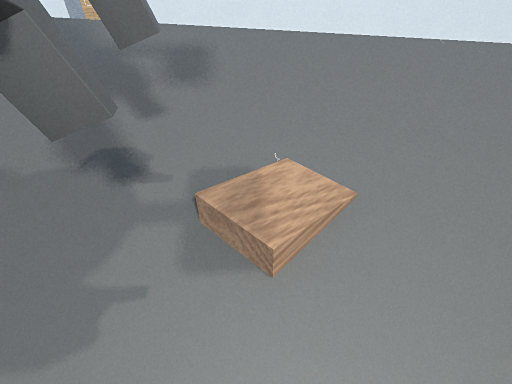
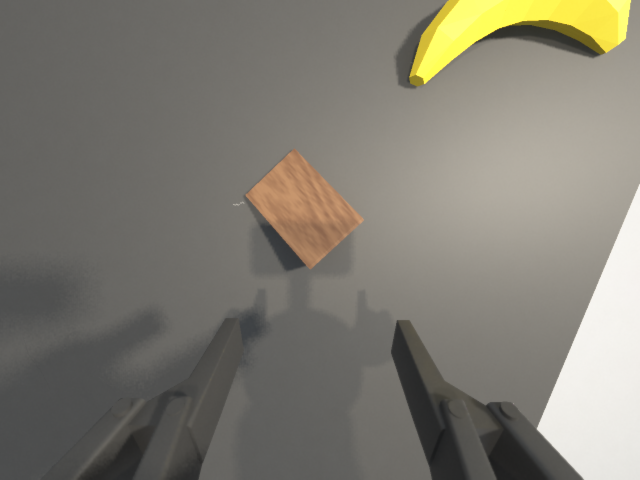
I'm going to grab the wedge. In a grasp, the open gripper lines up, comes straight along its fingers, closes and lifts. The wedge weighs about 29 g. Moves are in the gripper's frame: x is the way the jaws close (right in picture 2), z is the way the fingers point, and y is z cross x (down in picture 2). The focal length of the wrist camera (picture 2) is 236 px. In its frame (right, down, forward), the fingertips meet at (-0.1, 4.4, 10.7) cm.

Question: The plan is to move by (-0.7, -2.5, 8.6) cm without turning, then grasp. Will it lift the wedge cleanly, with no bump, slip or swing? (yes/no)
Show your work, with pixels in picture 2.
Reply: Open fingertips: (263, 219) and (356, 220)
Their height above the table: 1.4 cm
Way in: a finger hits the wedge at (358, 225).
Answer: no

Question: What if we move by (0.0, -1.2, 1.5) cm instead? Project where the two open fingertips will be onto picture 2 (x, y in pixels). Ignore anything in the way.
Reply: (247, 292) and (388, 294)

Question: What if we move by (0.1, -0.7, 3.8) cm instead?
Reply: (261, 275) and (378, 277)
